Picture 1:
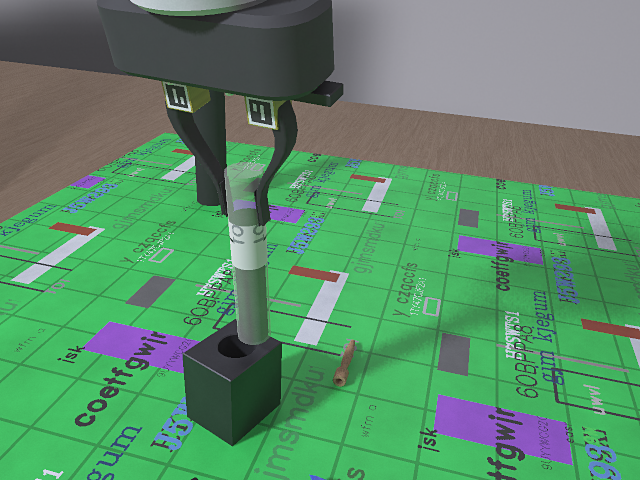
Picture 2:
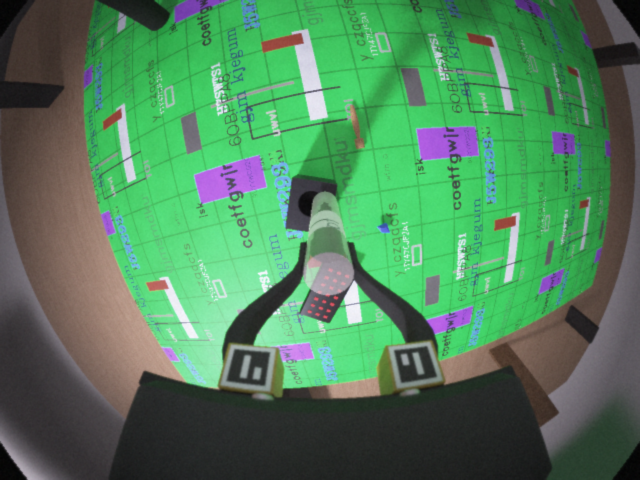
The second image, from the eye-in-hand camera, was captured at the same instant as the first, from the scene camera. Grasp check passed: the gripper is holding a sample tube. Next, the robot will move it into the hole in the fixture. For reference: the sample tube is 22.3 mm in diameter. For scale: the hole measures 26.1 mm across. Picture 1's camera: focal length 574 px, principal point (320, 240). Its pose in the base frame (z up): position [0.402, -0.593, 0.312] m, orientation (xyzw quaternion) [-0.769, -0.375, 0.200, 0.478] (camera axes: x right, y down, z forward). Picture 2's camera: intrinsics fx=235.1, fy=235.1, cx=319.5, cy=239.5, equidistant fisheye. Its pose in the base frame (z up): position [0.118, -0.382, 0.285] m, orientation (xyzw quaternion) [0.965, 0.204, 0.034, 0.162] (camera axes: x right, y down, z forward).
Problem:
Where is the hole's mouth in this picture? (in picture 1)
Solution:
(236, 345)
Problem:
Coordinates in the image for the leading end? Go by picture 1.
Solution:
(254, 334)
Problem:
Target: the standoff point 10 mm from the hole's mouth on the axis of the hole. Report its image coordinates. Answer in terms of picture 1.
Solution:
(236, 333)
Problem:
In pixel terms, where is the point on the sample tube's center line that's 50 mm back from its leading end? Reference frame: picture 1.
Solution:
(250, 274)
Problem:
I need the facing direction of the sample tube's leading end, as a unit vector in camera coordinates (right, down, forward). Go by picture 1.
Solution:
[-0.01, 0.85, 0.52]
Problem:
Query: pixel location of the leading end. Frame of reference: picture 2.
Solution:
(324, 203)
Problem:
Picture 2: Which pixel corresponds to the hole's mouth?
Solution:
(311, 204)
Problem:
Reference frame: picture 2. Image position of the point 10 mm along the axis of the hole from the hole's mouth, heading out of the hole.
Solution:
(311, 206)
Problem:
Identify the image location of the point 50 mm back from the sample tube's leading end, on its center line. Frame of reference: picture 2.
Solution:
(325, 220)
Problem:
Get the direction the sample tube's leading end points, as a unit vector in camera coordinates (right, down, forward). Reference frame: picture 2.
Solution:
[0.01, -0.40, 0.92]
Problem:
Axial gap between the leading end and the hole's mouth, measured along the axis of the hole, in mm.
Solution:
11.8 mm
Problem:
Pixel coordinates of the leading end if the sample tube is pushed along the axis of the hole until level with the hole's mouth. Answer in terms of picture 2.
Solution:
(324, 201)
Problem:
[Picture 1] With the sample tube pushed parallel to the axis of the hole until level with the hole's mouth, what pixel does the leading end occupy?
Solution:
(254, 348)
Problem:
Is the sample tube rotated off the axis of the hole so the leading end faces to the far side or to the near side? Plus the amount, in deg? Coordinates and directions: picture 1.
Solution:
Far side, 4 deg
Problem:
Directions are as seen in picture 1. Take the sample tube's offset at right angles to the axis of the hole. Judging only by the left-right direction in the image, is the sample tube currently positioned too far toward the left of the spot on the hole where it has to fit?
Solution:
No
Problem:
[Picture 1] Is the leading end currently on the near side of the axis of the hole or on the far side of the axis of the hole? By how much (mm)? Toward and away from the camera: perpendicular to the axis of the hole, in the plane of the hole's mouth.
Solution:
Near side, 4.5 mm
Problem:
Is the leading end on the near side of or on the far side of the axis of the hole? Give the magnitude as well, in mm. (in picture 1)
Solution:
Near side, 4.5 mm
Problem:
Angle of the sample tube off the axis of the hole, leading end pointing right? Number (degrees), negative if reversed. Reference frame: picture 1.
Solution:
3
